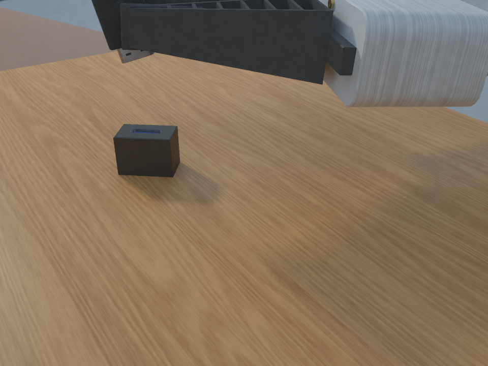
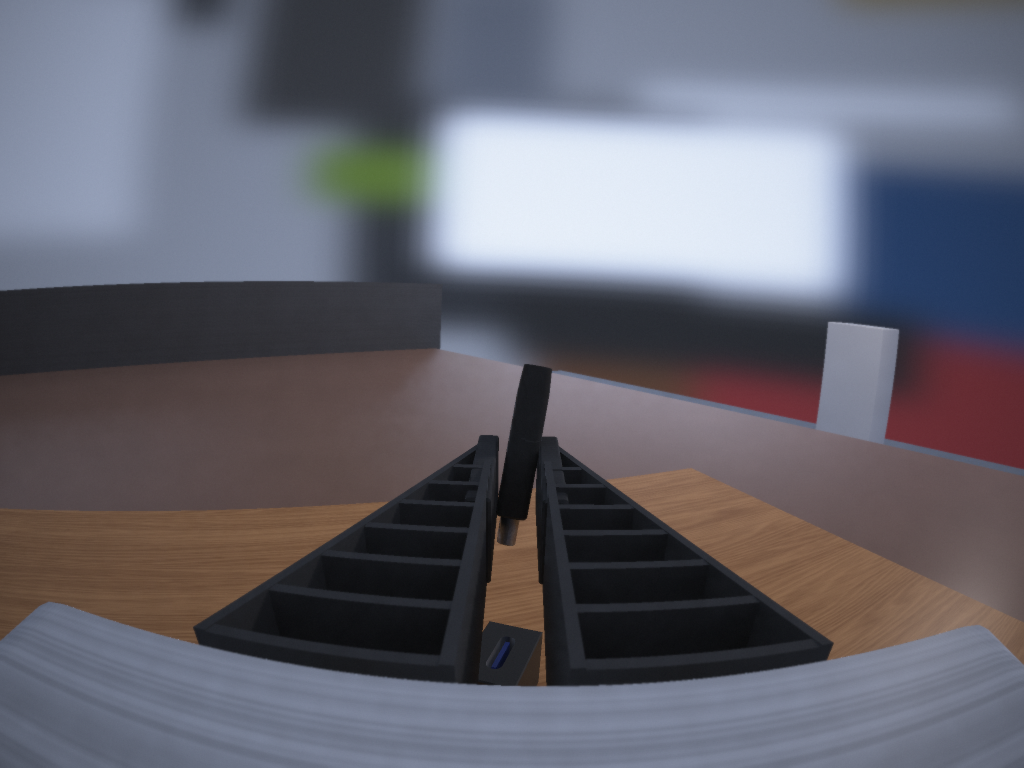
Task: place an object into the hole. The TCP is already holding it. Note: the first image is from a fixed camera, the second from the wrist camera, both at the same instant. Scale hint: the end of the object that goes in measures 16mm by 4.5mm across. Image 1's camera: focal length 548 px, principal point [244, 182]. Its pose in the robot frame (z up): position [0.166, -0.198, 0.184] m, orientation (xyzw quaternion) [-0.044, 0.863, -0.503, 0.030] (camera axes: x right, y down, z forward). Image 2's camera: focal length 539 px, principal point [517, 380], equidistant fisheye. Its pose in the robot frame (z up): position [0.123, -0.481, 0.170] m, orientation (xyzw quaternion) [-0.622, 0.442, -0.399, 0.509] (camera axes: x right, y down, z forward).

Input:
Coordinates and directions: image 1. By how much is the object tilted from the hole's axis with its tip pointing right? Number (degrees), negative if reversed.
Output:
14
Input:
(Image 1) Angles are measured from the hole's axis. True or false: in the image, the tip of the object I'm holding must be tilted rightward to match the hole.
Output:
False
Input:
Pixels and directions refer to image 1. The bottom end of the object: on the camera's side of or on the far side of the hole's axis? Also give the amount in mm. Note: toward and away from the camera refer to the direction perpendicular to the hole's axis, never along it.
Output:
0.0 mm
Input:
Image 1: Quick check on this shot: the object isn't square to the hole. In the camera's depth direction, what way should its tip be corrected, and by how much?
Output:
Away from the camera, 8°
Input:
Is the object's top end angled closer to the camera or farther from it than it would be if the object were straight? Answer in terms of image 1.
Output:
It's angled farther from the camera.
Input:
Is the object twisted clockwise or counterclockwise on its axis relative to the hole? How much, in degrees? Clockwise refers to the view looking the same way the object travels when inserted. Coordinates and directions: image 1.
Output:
counterclockwise, 17°
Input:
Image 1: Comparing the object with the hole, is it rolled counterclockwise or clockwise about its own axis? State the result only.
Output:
counterclockwise
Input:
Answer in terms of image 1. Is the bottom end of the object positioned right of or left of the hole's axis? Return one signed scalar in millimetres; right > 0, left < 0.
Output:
0.0
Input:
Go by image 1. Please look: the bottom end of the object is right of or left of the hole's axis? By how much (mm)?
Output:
0.0 mm
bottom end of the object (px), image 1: [138, 58]
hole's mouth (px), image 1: [146, 131]
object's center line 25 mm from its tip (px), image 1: [119, 4]
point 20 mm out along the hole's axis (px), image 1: [142, 93]
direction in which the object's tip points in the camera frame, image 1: [0.26, 0.88, 0.40]
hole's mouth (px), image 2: [501, 652]
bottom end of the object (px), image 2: [505, 538]
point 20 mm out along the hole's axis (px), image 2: [503, 595]
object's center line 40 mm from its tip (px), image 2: [533, 385]
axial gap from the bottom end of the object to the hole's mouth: 37.3 mm
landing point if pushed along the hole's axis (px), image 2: [501, 652]
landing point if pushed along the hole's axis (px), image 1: [146, 131]
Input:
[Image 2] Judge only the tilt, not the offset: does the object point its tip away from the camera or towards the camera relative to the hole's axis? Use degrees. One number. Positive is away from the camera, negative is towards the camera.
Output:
-14
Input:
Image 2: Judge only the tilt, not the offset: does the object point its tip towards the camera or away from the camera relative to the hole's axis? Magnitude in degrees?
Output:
towards, 14°
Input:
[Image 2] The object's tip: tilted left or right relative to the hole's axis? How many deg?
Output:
left, 8°
